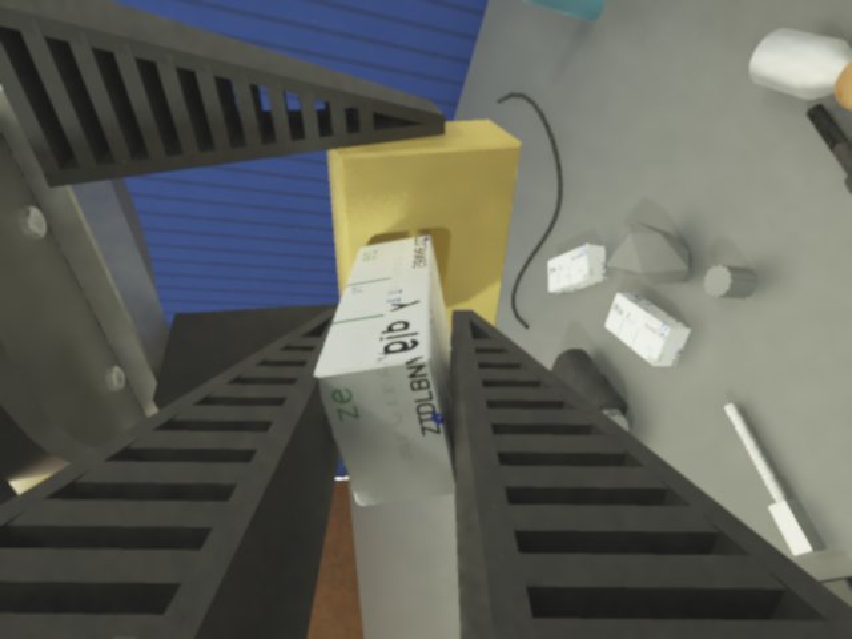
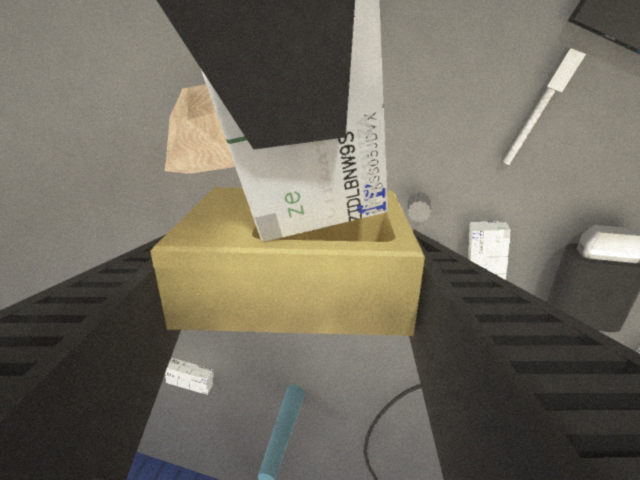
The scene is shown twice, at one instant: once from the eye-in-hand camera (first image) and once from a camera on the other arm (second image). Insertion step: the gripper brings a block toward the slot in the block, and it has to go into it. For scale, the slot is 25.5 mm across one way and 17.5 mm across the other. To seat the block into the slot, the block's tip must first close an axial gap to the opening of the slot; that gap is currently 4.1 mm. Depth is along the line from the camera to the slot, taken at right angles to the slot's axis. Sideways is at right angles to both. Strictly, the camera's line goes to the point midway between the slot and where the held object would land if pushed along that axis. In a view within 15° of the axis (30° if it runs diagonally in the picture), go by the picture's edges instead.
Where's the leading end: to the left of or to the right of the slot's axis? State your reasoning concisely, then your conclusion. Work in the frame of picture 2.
Leading end at (318, 204), slot at (324, 221)
Gap along the axis ≈ 4.1 mm
Pushed straight in, it lands at (318, 225)
Its miss has a component of 6.0 px to the left
Scale that way ≈ 5.26 px/mm
Offset = 6.0 / 5.26 = 1.1 mm
Final answer: Left

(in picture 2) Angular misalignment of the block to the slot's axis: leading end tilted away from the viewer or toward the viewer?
Away

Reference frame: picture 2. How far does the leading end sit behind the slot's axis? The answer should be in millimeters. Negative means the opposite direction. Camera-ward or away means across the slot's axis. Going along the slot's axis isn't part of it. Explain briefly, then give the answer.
Picture 2: leading end at (318, 204), slot at (324, 221)
Picture 1: leading end at (406, 292), slot at (409, 284)
Let g be the gap along the axis, d the offset away from picture 2's camera, and s the offset to the right in picture 2
s ≈ -1.1 mm
In picture 2 it looks 3.2 mm out along the axis: 0.93 g + 0.37 d = 3.2
In picture 1 it looks -1.3 mm across the axis (right is positive): 0.93 d - 0.38 s = -1.3
Solving: g = 4.2 mm, d = -1.8 mm
Final answer: -1.8

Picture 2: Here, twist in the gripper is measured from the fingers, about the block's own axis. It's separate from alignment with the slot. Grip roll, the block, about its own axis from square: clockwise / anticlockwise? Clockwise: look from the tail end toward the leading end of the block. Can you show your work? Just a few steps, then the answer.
Across its leading end, its midline runs from (259, 218) to (377, 190)
Square in the fingers, that would run from (259, 211) to (379, 197)
So it's rolled about 11° anticlockwise
Final answer: Anticlockwise

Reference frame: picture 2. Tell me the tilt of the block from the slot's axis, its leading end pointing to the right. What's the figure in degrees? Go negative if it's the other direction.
9

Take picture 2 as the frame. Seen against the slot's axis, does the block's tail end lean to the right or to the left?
Left

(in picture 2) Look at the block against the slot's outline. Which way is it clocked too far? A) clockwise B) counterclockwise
B

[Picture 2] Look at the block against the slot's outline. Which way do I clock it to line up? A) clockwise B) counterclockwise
A
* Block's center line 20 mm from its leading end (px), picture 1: (401, 341)
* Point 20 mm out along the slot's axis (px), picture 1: (439, 342)
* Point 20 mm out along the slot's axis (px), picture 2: (325, 112)
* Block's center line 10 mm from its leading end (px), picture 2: (309, 156)
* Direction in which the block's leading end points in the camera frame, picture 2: [0.15, 0.72, 0.68]
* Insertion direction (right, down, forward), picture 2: [-0.01, 0.90, 0.43]
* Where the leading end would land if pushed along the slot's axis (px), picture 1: (401, 281)

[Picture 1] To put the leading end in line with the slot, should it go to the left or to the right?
Right
